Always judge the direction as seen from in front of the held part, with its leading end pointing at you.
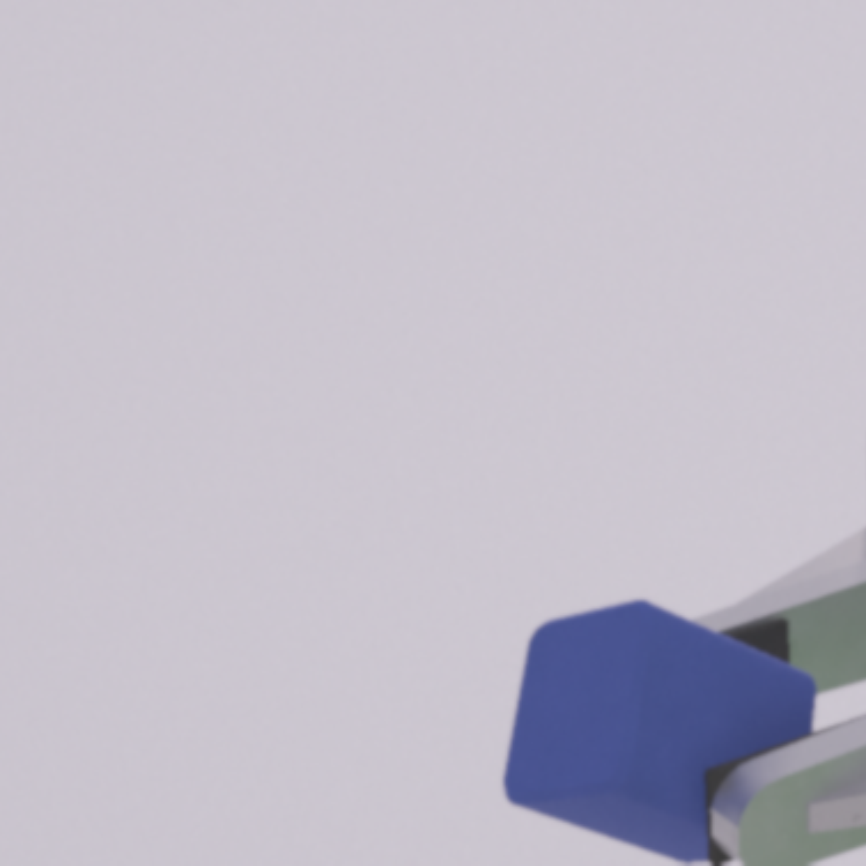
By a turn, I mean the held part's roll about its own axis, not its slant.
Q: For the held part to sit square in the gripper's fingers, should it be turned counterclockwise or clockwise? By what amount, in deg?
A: clockwise, 28 degrees
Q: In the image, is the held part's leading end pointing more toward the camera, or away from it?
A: toward
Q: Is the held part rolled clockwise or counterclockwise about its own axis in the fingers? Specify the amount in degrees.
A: counterclockwise, 28 degrees
